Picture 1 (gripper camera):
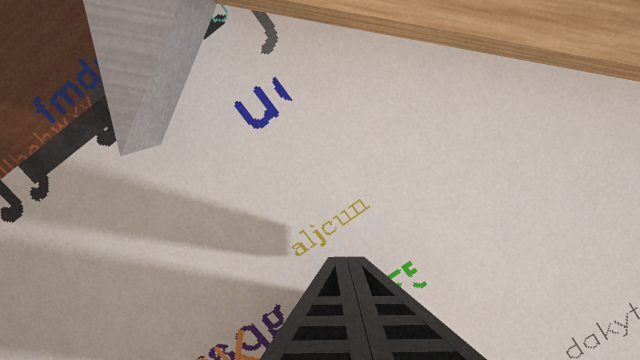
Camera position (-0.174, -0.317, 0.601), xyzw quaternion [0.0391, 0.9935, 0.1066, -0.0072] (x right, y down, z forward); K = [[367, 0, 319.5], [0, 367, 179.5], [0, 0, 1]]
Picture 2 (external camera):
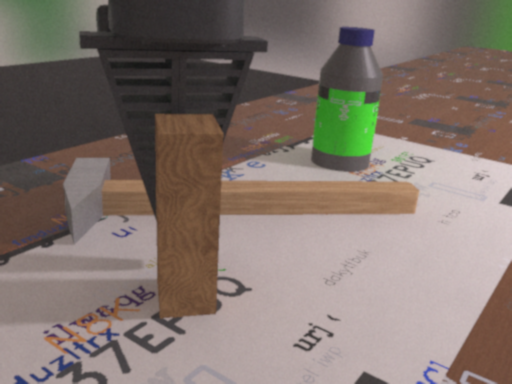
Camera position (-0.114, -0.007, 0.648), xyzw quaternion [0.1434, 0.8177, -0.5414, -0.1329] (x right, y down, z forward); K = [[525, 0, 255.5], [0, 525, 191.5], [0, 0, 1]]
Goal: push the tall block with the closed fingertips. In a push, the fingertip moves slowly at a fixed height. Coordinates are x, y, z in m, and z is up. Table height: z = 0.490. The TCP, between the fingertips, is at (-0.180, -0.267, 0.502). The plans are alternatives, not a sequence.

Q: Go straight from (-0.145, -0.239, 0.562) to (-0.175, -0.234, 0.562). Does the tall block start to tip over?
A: Yes

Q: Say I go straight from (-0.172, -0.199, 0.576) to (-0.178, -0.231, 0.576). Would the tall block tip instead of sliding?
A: Yes.
